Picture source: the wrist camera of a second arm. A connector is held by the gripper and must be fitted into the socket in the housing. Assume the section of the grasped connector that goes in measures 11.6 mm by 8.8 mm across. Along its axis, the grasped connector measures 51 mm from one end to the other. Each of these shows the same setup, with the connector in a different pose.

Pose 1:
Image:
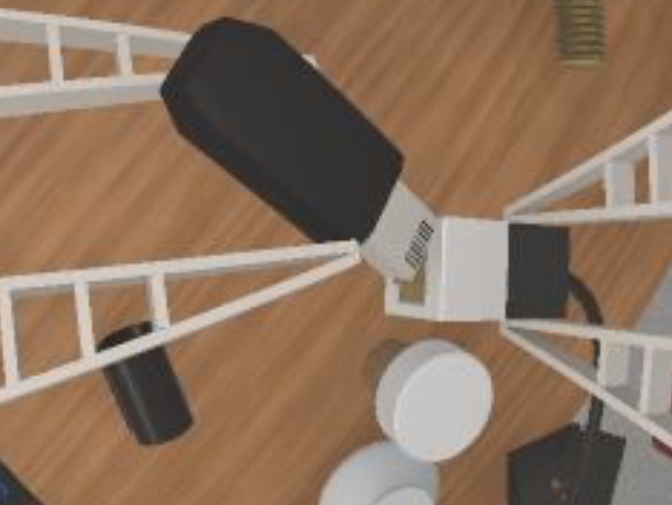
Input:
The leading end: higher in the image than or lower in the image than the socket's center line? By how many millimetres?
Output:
higher, 3 mm
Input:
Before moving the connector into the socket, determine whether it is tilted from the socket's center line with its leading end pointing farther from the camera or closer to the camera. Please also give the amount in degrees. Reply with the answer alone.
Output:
farther, 10°
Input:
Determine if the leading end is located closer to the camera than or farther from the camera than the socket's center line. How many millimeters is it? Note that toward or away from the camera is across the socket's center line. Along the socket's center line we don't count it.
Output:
closer, 4 mm
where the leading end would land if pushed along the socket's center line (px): (427, 250)
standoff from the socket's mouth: 3 mm

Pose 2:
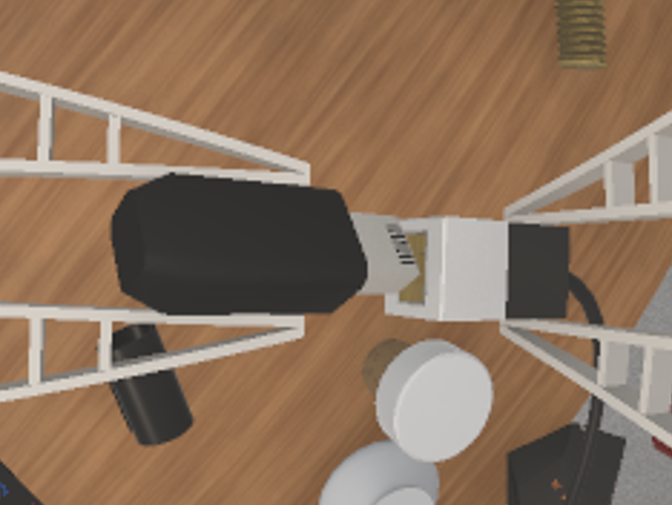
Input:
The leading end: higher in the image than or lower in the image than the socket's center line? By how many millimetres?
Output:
higher, 2 mm
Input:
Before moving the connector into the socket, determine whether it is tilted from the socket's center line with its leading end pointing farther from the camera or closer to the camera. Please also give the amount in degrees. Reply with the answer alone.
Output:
farther, 7°
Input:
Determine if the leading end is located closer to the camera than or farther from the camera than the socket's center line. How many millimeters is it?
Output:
0 mm
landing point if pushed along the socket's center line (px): (413, 255)
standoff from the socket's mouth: 3 mm
